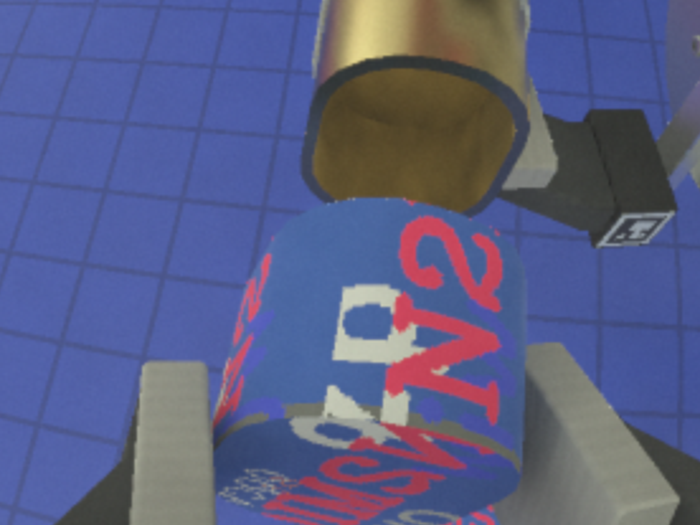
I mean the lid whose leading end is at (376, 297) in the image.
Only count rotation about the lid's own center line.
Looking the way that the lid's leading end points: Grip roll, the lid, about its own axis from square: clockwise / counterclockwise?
Clockwise
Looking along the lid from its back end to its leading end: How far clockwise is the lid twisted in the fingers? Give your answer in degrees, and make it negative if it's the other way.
12
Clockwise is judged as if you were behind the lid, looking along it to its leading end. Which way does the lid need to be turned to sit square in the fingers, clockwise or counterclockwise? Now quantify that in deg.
12 degrees counterclockwise
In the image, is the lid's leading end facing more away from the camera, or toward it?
Away
